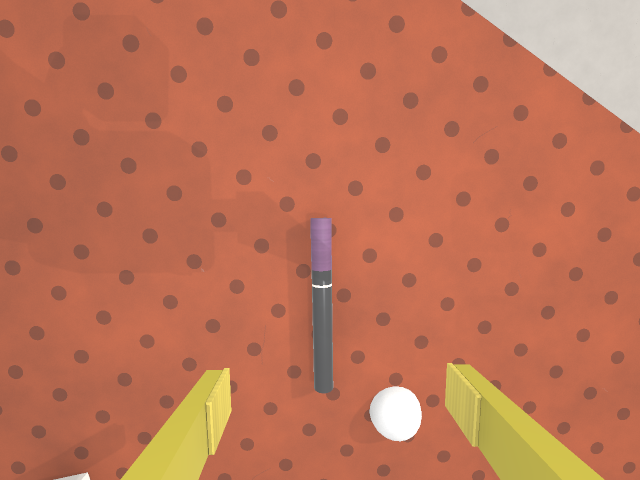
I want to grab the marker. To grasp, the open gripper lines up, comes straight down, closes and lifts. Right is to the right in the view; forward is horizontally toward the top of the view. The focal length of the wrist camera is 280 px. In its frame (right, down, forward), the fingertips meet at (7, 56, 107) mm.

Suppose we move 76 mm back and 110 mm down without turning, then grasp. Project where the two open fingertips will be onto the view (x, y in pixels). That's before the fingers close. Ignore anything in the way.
(273, 388) and (375, 386)

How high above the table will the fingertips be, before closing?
15 mm

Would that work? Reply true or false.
false

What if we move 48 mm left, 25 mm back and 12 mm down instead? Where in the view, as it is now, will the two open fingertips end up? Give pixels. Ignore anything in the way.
(126, 428) and (319, 423)

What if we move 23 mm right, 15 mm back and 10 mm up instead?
(290, 445) and (519, 438)
